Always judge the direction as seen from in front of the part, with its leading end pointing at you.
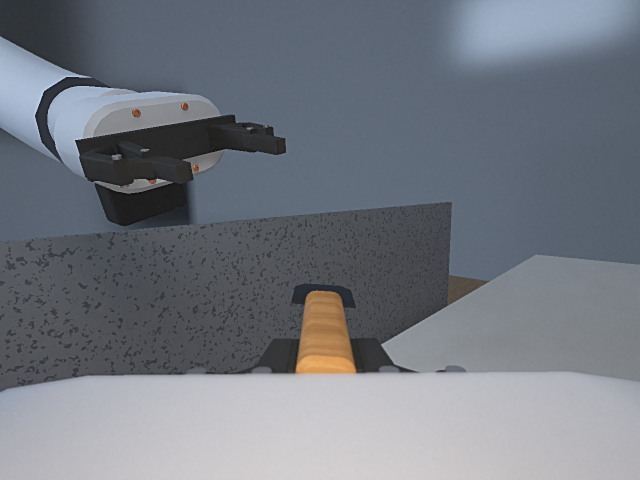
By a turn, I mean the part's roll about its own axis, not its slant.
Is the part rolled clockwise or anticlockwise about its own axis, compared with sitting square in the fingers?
Anticlockwise
